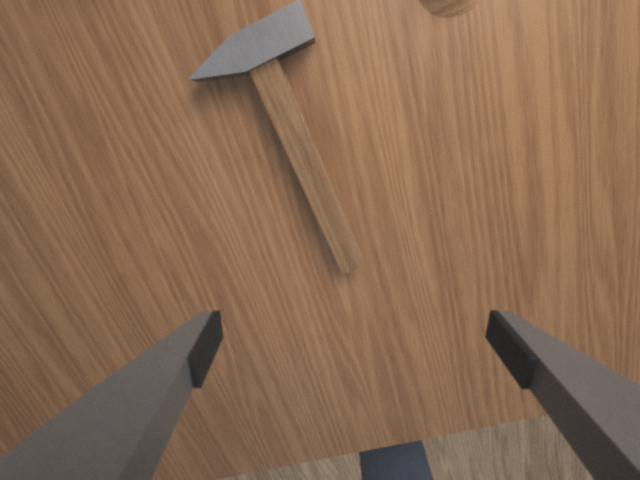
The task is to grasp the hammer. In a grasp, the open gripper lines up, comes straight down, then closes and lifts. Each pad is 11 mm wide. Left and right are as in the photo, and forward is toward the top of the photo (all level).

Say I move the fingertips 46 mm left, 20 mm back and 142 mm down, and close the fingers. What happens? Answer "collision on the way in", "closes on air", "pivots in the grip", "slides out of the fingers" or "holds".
collision on the way in

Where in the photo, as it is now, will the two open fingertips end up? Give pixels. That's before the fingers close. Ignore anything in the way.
(215, 235) and (336, 234)
